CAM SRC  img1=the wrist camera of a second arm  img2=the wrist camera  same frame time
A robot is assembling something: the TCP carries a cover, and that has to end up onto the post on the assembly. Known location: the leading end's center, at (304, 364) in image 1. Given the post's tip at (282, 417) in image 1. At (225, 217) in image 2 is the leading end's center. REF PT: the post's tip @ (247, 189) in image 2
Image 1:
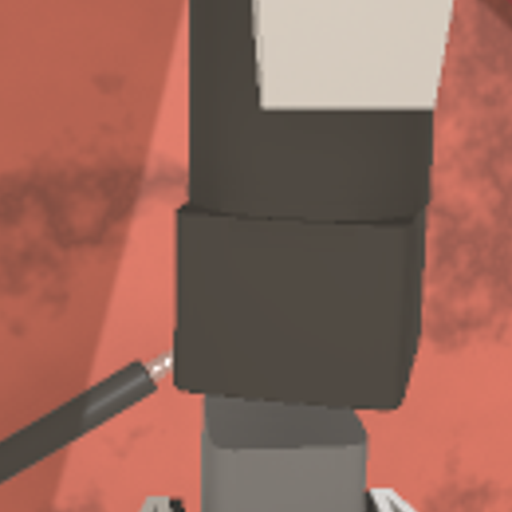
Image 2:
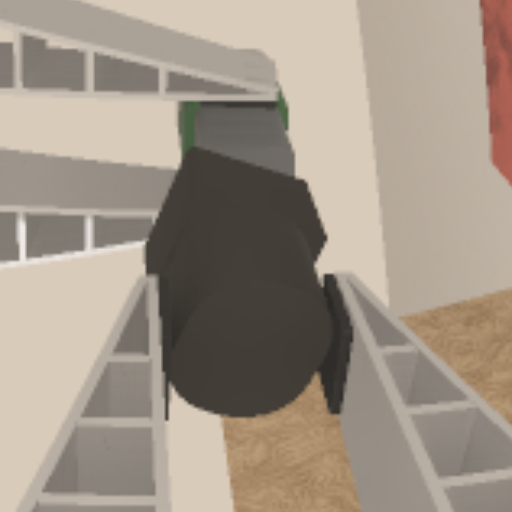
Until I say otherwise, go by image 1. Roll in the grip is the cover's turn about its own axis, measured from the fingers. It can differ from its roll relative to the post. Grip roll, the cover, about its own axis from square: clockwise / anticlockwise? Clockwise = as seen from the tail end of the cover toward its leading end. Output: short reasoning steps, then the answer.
Across its leading end, its midline runs from (200, 355) to (411, 372)
Square in the fingers, that would run from (196, 367) to (409, 360)
So it's rolled about 19° clockwise
=> clockwise

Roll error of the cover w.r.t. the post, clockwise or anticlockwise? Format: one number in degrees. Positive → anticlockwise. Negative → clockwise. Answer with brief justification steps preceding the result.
Across its leading end, its midline runs from (200, 355) to (411, 372)
Matched to the post, that would run from (196, 367) to (409, 360)
So it's rolled about 19° clockwise
=> -19

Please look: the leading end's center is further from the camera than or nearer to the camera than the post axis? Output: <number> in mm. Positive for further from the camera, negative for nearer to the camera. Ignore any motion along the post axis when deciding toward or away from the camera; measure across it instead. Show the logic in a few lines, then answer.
Image 1: leading end at (304, 364), post at (282, 417)
Image 2: leading end at (225, 217), post at (247, 189)
Let g be the gap along the axis, d the offset away from image 1's camera, and s the offset to the right in image 1
s ≈ 2.4 mm
In image 1 it looks 6.4 mm out along the axis: 0.92 g + 0.39 d = 6.4
In image 2 it looks -5.4 mm across the axis (right is positive): 0.91 d - 0.41 s = -5.4
Solving: g = 9.0 mm, d = -4.9 mm
=> -4.9

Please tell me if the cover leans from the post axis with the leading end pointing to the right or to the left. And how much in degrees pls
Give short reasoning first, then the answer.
Leading end at (304, 364)
20 mm back along its center line: (310, 202)
If it were straight, that would be at (310, 202)
The difference has a component of 0.0 px to the right
At about 8.63 px/mm, that's 0.0 / 8.63 = 0.0 mm
Its tail end leans asin(0.0 / 20) = 0° that way
=> 0°

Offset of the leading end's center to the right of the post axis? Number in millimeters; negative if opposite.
2.4

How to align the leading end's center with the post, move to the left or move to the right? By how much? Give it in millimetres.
left, 2.4 mm
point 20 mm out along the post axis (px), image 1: (288, 265)
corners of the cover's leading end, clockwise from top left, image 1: (226, 324), (421, 338), (400, 413), (169, 391)
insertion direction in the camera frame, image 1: [0.00, 1.00, 0.04]
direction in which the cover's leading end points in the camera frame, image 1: [0.00, 1.00, 0.04]
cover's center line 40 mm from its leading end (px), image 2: (247, 336)
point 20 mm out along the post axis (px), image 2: (259, 238)
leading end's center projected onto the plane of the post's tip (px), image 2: (221, 196)
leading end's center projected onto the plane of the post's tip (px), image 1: (301, 433)
